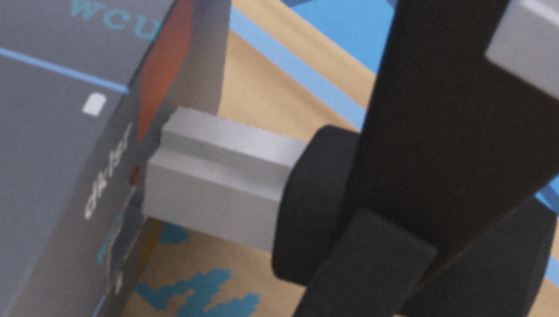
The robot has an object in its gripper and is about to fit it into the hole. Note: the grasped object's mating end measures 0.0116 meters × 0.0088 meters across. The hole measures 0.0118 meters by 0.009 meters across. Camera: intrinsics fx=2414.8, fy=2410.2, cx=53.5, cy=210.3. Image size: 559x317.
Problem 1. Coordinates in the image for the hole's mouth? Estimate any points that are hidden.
(129, 228)
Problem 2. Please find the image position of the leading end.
(163, 160)
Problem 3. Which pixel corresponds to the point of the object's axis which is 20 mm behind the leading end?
(343, 213)
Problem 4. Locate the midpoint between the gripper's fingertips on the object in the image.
(363, 263)
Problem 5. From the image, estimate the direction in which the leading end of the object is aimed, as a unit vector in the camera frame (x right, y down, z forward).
[-0.91, -0.28, 0.30]
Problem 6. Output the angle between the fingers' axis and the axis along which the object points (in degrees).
72
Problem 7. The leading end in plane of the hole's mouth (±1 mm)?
Yes
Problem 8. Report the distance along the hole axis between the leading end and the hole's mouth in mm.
1 mm
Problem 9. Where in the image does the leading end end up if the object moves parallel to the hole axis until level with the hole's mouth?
(158, 158)
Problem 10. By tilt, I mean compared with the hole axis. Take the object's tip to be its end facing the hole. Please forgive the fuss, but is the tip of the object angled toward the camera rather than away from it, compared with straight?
No
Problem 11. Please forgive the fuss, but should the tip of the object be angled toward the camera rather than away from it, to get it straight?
Yes
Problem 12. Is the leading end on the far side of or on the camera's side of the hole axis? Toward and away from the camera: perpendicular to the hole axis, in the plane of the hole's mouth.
Far side
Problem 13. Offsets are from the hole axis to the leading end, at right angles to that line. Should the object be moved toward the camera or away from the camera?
toward the camera
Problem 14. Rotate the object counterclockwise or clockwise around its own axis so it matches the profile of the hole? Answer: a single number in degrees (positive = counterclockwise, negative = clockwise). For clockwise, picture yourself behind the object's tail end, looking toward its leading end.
13
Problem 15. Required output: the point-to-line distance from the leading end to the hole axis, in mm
9
